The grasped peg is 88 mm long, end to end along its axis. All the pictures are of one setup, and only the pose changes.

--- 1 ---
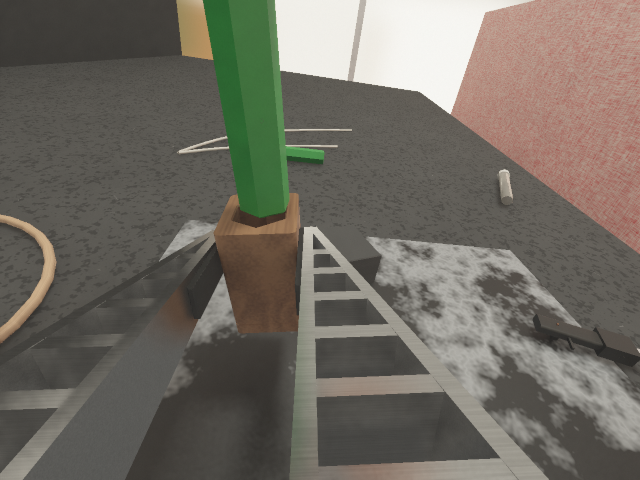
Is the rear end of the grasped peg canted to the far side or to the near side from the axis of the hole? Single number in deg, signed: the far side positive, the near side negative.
-1

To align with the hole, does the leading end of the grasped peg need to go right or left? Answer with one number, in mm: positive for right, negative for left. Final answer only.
-2.2

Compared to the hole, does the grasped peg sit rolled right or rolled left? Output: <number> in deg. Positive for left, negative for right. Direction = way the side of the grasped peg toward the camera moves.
+7

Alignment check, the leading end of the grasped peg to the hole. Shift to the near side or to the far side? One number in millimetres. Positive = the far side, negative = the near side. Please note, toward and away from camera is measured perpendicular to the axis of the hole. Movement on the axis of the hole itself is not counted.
-0.1

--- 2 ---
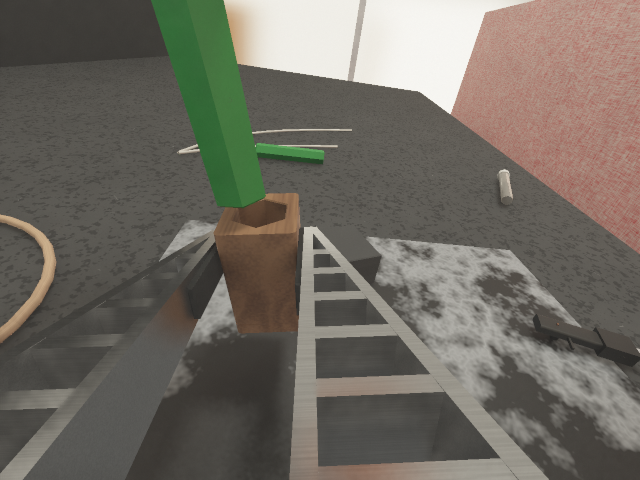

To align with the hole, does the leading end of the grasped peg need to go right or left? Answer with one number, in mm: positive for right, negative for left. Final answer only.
+5.4

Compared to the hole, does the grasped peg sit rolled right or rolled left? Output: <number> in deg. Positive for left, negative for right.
-12

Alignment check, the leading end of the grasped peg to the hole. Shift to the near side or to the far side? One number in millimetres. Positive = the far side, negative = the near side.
+1.8

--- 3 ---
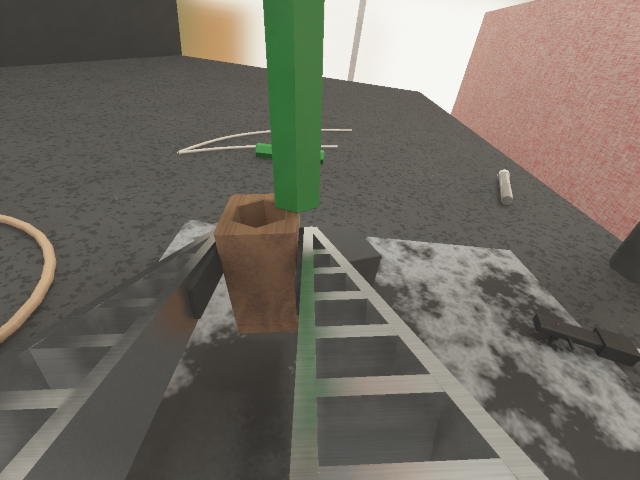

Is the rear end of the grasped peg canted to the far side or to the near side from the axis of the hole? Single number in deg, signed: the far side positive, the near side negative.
+1

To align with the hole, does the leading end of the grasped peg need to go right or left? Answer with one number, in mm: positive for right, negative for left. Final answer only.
-13.8

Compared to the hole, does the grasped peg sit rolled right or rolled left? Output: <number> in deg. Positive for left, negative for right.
-1

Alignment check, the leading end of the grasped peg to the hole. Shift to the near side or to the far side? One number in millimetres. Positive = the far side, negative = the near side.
-3.2

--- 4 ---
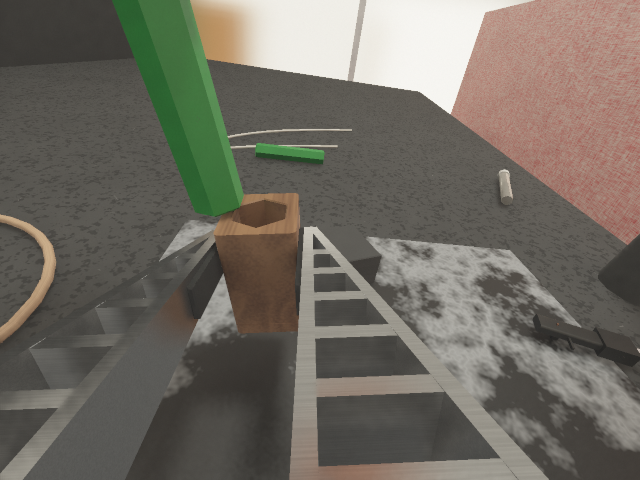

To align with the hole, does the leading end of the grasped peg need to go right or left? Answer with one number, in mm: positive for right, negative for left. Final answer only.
+13.2

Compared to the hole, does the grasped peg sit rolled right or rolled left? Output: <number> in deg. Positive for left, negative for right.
-1

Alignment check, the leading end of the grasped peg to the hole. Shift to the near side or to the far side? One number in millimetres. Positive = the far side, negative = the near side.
-5.5

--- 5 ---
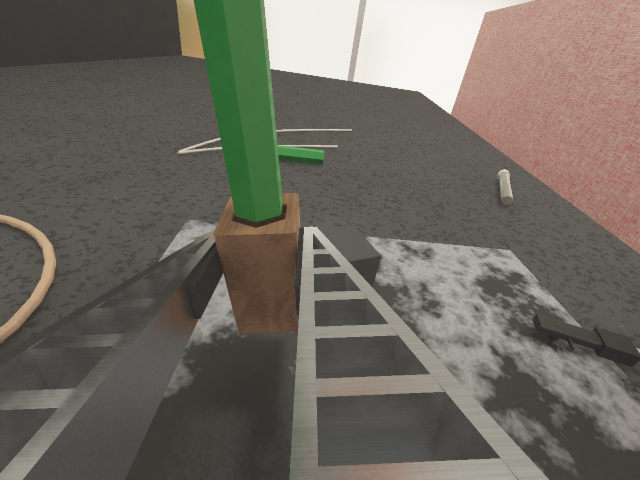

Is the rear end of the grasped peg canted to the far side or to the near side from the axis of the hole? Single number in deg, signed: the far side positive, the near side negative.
0

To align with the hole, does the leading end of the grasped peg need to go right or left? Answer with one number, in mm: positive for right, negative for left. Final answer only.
0.0

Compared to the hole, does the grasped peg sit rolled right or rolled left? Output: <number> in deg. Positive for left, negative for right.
0

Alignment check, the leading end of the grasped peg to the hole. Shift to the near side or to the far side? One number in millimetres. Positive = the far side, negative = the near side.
0.0

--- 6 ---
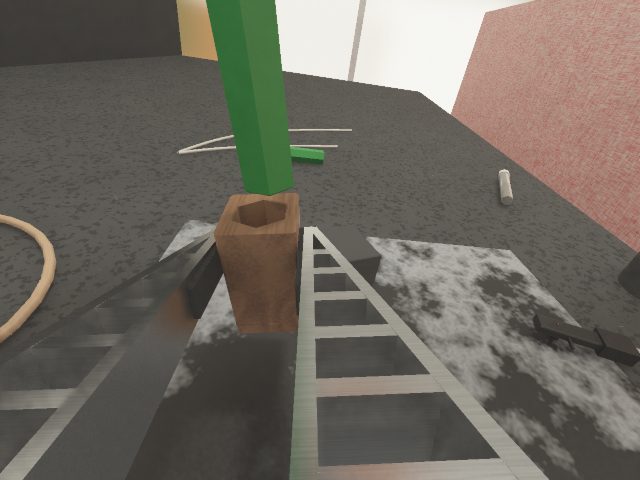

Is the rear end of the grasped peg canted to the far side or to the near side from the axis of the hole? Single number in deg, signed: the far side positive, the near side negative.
-1

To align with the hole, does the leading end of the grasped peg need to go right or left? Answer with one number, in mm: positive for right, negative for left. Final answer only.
-4.5

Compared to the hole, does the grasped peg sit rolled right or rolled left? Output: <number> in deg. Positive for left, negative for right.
-5

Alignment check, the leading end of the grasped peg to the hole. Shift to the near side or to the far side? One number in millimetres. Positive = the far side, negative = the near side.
+2.6

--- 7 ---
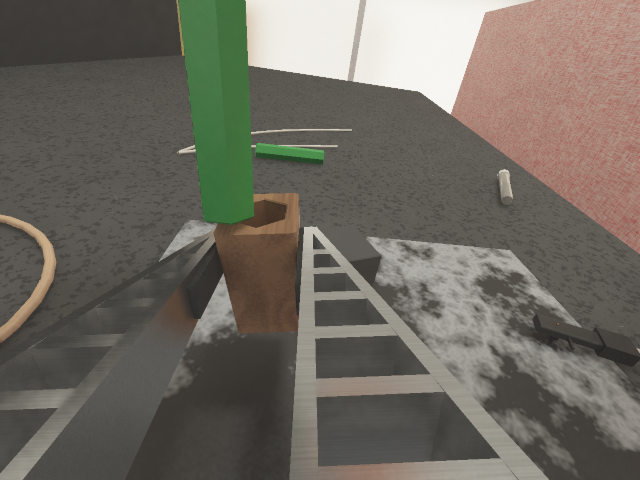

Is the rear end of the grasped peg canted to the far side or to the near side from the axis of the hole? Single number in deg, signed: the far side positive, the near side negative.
+7

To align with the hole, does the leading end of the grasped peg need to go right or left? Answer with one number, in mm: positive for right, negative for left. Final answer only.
+11.0

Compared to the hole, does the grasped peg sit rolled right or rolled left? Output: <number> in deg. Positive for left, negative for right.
-20

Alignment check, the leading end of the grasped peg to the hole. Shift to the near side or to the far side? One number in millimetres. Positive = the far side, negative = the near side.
+3.8
